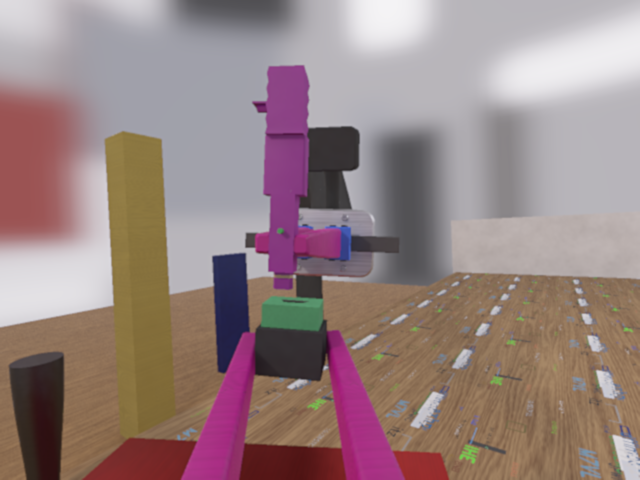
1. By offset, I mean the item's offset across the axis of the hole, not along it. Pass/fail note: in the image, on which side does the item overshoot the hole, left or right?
Left
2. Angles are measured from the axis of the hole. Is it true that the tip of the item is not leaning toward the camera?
No
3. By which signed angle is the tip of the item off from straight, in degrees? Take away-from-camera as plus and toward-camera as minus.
-2°
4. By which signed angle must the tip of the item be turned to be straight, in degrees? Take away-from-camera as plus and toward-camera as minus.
+2°
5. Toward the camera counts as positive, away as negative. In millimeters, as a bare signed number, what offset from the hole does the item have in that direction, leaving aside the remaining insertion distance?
-9.9
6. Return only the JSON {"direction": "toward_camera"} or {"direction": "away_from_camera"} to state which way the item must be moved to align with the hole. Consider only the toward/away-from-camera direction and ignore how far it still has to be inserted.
{"direction": "toward_camera"}
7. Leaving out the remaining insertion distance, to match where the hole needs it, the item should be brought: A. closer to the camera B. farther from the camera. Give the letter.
A
